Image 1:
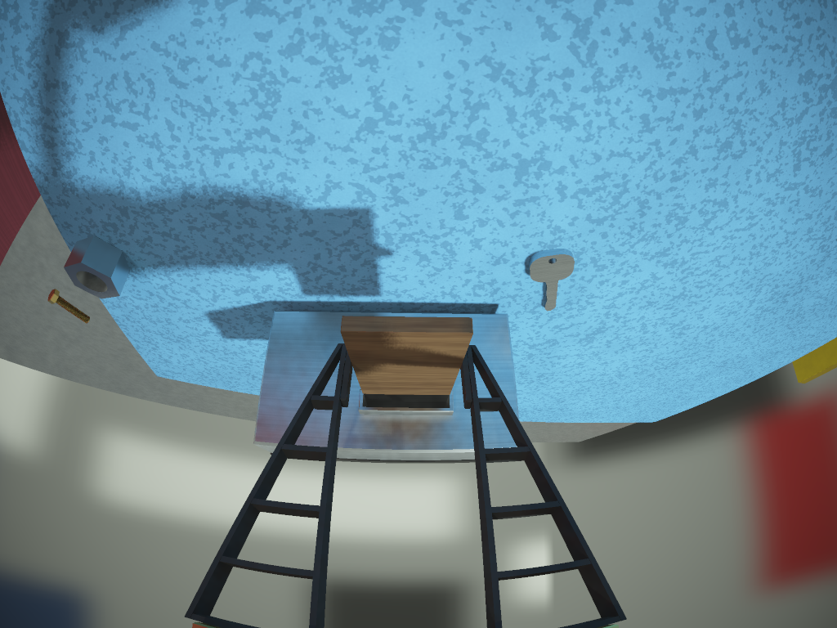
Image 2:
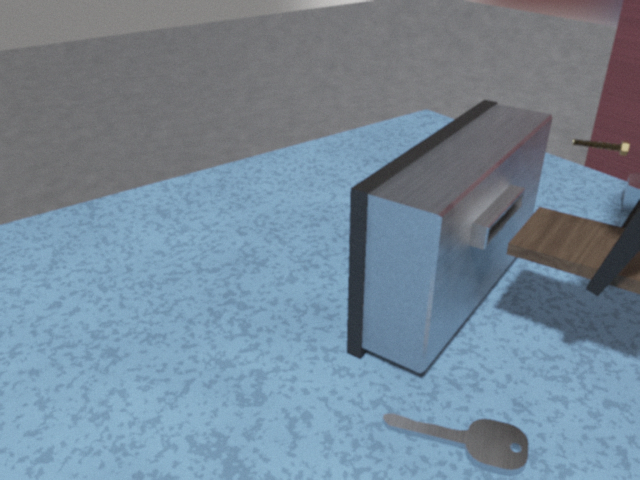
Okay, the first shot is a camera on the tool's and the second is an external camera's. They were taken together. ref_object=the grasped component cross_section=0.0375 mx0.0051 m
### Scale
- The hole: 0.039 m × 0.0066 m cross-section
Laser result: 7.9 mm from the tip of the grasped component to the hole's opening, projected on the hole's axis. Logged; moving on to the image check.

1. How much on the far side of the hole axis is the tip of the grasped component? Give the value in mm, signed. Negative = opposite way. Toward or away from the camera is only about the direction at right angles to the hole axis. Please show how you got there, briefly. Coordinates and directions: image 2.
Image 2: tip at (523, 229), hole at (506, 217)
Image 1: tip at (406, 389), hole at (406, 400)
Let g be the gap along the axis, d the offset away from image 2's camera, and s the offset downward in image 2
s ≈ 2.6 mm
In image 2 it looks 8.0 mm out along the axis: 0.97 g + 0.25 d = 8.0
In image 1 it looks 0.0 mm across the axis (right is positive): -0.88 d + 0.48 s = 0.0
Solving: g = 7.9 mm, d = 1.4 mm
Answer: +1.4
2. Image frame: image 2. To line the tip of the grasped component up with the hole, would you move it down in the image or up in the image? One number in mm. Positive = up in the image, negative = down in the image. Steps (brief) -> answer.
Tip at (523, 229), hole at (506, 217)
Gap along the axis ≈ 7.9 mm
Pushed straight in, it lands at (504, 223)
Its miss has a component of 6.3 px down in the image
Scale that way ≈ 2.41 px/mm
Offset = 6.3 / 2.41 = 2.6 mm
Answer: +2.6
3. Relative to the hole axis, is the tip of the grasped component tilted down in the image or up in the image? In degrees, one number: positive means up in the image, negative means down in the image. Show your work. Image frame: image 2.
Tip at (523, 229)
30 mm back along its center line: (599, 250)
If it were straight, that would be at (599, 251)
The difference has a component of 1.0 px up in the image
At about 2.6 px/mm, that's 1.0 / 2.6 = 0.4 mm
Its rear end leans asin(0.4 / 30) = 1° that way, so its tip points down in the image
Answer: -1
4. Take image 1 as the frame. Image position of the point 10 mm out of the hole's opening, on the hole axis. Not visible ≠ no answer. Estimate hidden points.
(406, 394)
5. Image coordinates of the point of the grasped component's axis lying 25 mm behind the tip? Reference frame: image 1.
(406, 369)
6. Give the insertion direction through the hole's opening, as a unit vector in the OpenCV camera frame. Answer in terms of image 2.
[-0.82, -0.29, 0.50]
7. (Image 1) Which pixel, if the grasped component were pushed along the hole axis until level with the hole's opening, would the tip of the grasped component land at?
(406, 394)
